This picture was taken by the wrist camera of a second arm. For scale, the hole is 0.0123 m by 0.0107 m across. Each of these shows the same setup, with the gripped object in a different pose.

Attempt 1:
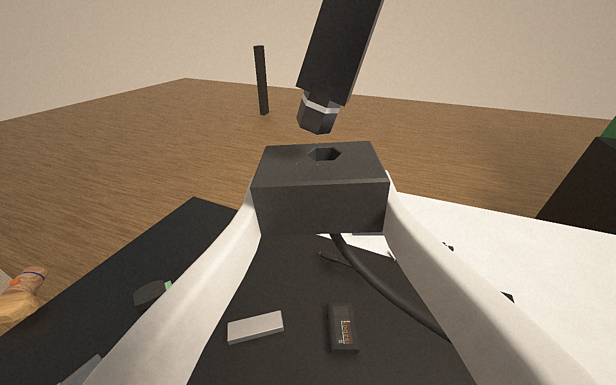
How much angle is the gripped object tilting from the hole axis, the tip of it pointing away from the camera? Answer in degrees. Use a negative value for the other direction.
2
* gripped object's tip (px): x=312, y=126
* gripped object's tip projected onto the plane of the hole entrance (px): x=314, y=158
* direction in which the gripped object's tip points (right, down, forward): [-0.30, 0.76, 0.58]

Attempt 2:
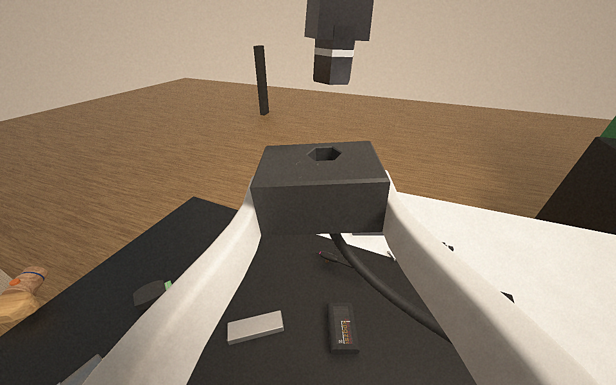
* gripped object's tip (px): x=331, y=81
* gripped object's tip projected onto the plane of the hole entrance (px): x=332, y=154
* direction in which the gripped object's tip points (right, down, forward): [-0.05, 0.82, 0.58]
